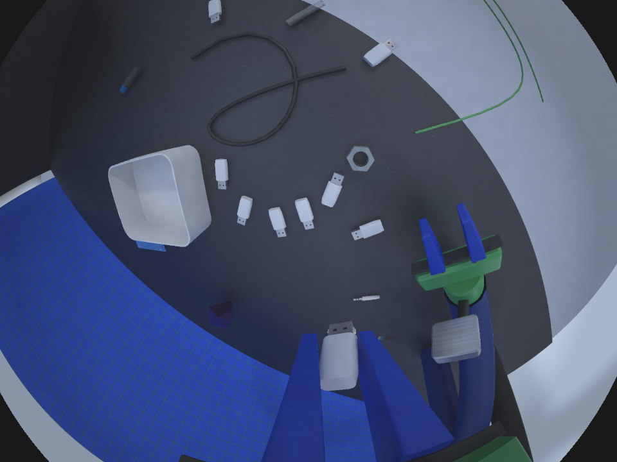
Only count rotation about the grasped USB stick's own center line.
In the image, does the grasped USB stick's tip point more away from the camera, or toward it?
Away
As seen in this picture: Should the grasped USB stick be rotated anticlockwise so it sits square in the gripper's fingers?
No
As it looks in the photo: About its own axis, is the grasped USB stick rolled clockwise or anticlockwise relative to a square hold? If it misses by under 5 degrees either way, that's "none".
Anticlockwise
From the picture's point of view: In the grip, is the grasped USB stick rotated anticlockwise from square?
Yes
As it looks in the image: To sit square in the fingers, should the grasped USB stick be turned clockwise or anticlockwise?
Clockwise
